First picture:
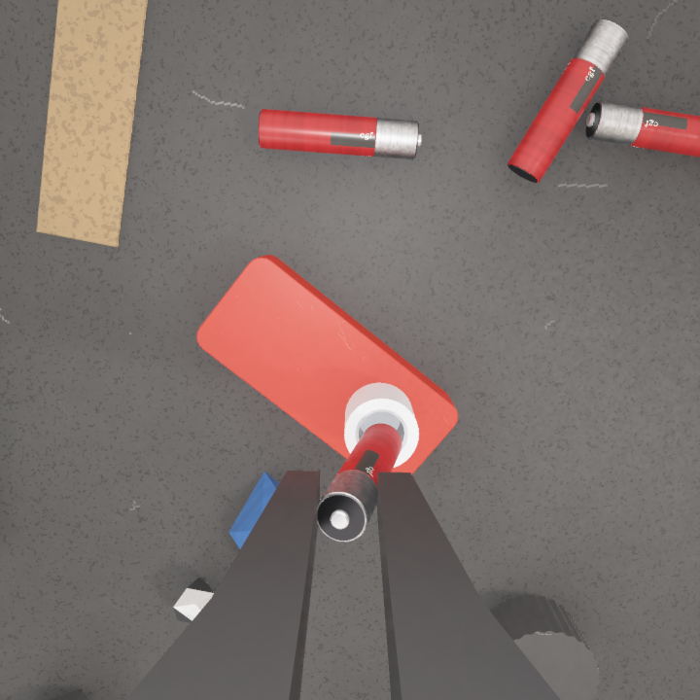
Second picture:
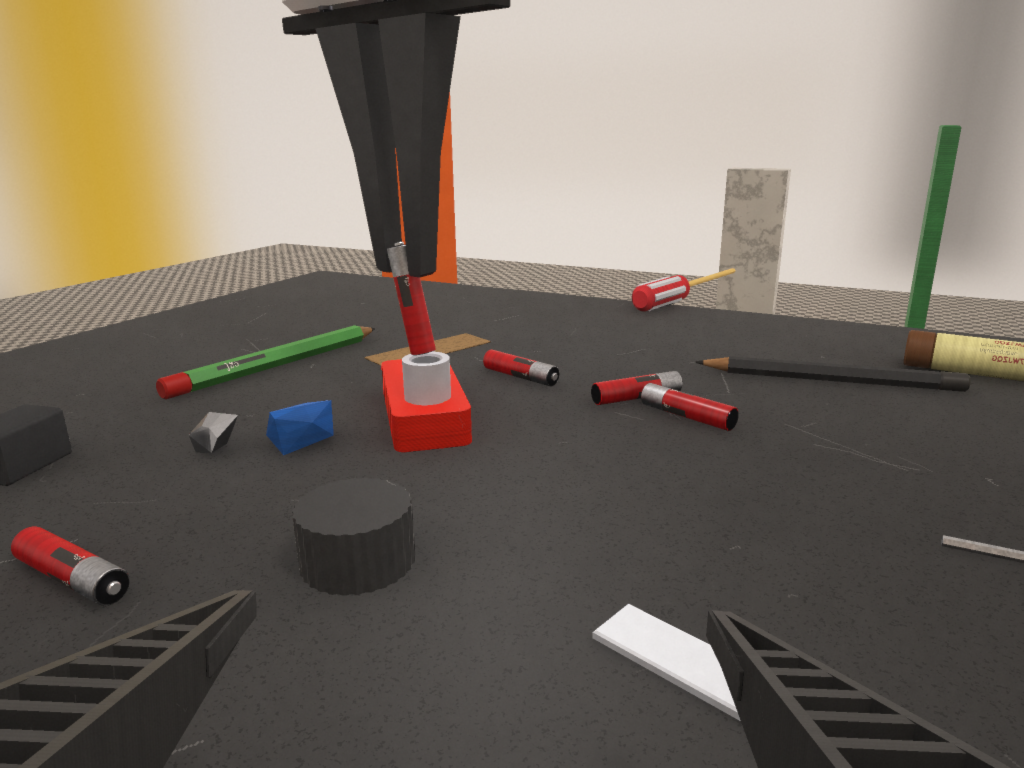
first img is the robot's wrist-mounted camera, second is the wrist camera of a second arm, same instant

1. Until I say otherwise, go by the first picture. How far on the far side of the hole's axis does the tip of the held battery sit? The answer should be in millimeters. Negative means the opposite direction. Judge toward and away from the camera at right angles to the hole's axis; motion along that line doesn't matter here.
1.1
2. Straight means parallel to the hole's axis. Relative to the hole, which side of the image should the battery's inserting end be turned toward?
Left
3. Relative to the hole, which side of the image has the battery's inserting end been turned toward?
Right
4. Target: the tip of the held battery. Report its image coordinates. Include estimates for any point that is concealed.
(382, 442)
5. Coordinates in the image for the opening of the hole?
(381, 434)
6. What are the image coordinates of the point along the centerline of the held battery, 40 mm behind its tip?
(345, 509)
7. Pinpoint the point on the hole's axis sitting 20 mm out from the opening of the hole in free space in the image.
(385, 462)
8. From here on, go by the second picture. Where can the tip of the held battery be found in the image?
(423, 352)
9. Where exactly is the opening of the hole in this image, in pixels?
(425, 358)
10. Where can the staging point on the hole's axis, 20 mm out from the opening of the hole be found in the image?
(423, 311)
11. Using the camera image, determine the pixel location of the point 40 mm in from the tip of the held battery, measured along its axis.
(401, 255)
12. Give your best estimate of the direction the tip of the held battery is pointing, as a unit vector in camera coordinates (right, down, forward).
[0.19, 0.96, 0.20]
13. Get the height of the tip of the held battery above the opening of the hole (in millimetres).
2.8 mm
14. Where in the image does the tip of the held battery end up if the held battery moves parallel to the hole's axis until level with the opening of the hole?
(423, 359)
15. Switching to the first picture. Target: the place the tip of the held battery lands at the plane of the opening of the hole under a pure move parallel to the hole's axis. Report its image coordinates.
(381, 438)
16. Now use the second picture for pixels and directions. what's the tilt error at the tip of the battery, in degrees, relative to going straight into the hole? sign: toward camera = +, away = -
+9°
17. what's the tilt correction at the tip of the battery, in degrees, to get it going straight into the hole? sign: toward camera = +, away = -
-9°
